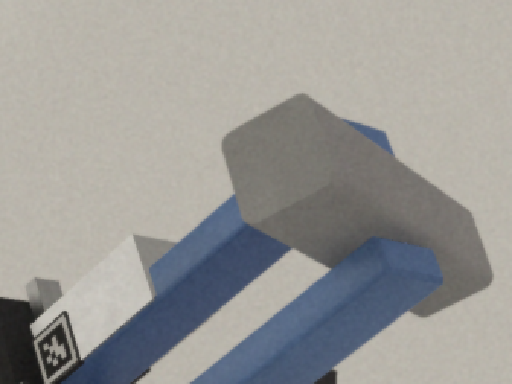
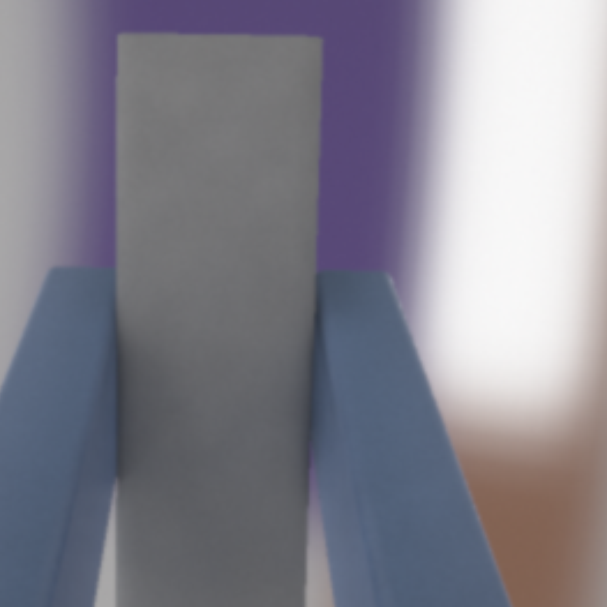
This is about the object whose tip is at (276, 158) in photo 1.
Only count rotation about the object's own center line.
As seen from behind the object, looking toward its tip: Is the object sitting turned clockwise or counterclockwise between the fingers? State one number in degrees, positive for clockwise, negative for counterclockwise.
-3
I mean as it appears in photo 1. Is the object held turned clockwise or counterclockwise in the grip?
Clockwise
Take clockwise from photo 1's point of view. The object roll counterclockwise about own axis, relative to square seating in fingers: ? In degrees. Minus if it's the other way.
-3
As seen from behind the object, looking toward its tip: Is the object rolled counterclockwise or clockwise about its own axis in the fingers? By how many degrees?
3° counterclockwise
